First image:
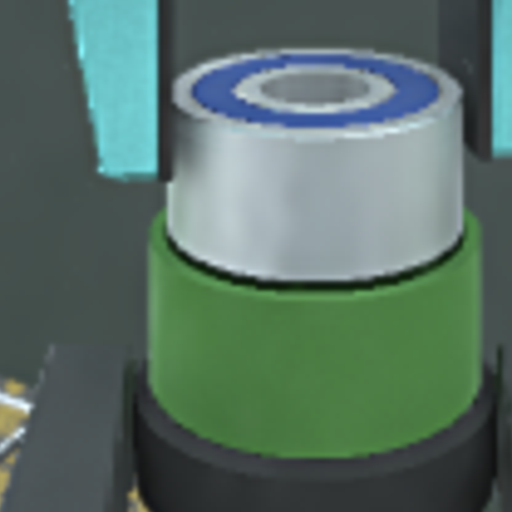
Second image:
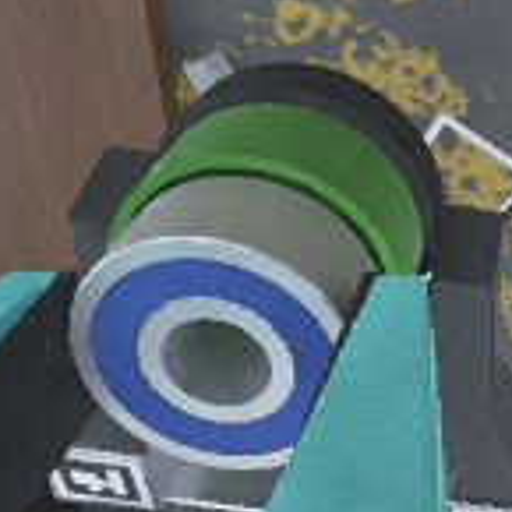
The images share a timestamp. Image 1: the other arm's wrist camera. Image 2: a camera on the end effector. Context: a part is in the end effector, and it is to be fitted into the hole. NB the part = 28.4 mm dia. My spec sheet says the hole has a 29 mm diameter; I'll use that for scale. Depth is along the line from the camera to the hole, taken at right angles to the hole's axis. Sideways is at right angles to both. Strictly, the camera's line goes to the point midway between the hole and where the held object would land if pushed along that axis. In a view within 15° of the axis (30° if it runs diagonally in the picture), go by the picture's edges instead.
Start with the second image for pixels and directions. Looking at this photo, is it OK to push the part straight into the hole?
Yes. It's lined up and straight, so slide it straight in.
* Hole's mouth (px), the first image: (315, 227)
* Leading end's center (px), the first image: (315, 218)
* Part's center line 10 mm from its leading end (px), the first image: (315, 115)
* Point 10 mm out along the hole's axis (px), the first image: (315, 124)
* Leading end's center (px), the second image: (254, 294)
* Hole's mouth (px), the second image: (257, 287)
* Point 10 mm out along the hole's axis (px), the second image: (228, 340)
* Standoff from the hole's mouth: 1.0 mm
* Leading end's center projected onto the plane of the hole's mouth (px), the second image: (257, 289)
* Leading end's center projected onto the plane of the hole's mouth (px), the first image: (315, 228)

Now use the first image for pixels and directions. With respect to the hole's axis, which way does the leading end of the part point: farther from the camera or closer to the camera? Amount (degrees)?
0 degrees
